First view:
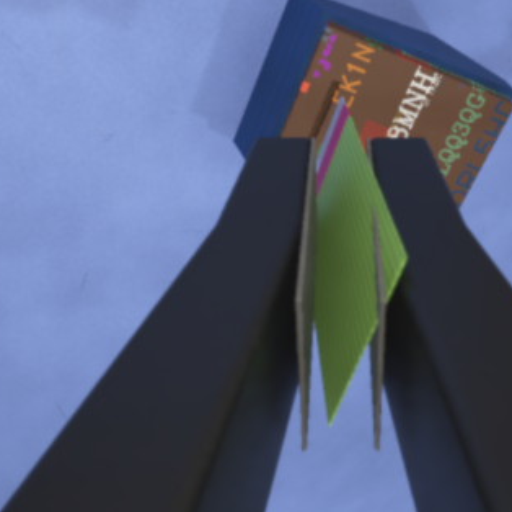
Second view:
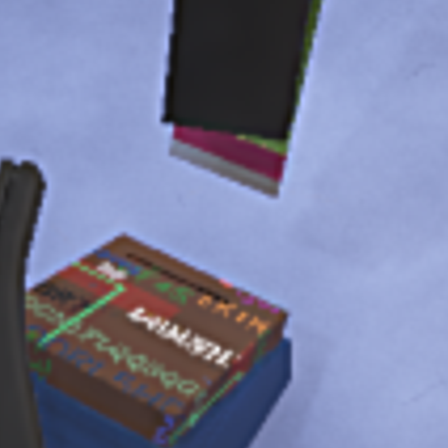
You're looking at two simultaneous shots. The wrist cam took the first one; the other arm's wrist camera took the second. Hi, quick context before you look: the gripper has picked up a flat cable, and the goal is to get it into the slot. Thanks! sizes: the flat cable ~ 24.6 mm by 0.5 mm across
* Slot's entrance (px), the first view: (315, 130)
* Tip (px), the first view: (320, 154)
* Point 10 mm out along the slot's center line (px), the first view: (313, 145)
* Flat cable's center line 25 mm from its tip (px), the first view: (335, 219)
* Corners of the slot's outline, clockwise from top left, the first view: (333, 80), (339, 83), (298, 177), (292, 174)
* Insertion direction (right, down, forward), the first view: [0.00, -0.33, 0.94]
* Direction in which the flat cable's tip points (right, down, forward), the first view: [-0.13, -0.37, 0.92]
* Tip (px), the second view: (222, 176)
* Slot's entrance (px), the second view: (176, 277)
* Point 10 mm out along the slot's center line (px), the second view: (185, 236)
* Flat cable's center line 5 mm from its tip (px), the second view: (226, 155)
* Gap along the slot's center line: 26.2 mm
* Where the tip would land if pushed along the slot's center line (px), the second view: (196, 286)
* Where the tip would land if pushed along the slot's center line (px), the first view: (323, 112)
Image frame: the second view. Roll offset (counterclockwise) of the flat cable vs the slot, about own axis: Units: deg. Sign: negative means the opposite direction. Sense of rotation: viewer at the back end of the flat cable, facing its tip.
3
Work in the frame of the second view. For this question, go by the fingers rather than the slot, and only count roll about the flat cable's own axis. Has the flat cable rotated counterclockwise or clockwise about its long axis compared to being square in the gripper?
Clockwise
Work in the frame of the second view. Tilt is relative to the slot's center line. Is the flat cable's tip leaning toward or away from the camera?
It's leaning away from the camera.
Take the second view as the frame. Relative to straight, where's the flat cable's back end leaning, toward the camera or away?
It's leaning toward the camera.
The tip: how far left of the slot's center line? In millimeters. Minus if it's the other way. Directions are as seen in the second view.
-4.5
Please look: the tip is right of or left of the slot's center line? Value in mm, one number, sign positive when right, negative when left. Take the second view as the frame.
4.5
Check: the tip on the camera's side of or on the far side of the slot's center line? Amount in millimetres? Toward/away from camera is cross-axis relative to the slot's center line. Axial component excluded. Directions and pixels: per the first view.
4.7 mm to the camera's side
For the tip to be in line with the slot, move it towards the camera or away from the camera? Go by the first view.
Away
